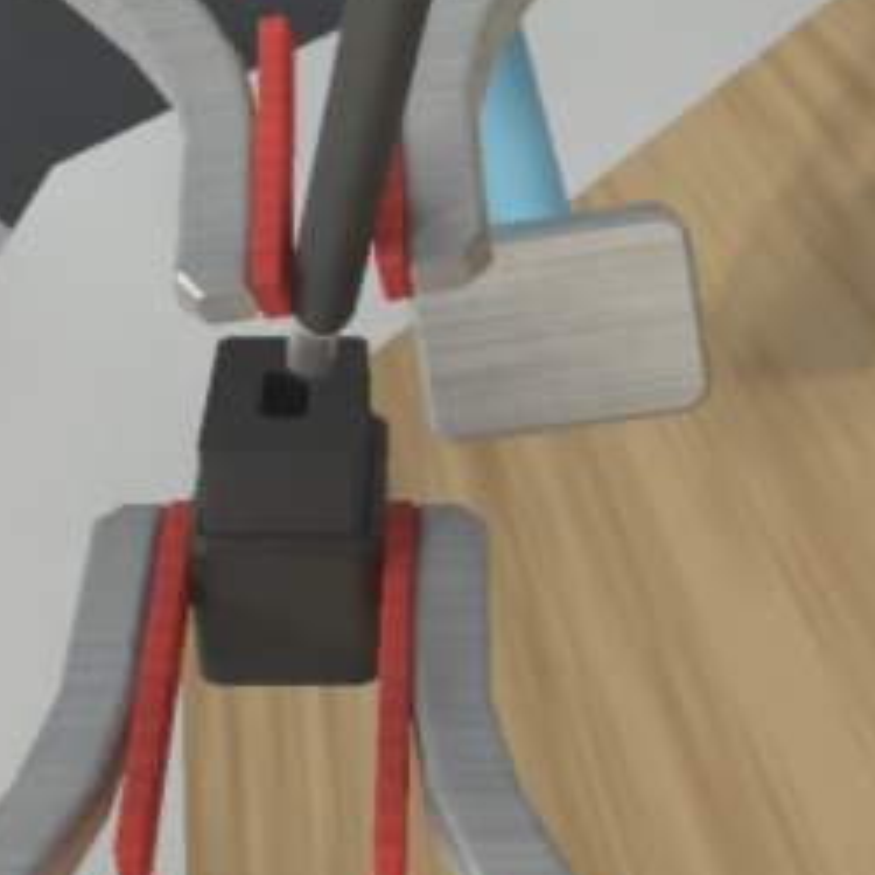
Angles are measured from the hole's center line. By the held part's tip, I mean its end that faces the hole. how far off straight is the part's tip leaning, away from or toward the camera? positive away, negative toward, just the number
+12°

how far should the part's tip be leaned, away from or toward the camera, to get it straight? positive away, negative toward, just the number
-12°

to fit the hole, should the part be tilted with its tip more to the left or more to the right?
right

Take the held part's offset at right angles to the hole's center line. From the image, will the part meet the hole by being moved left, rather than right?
Yes

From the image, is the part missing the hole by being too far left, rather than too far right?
No
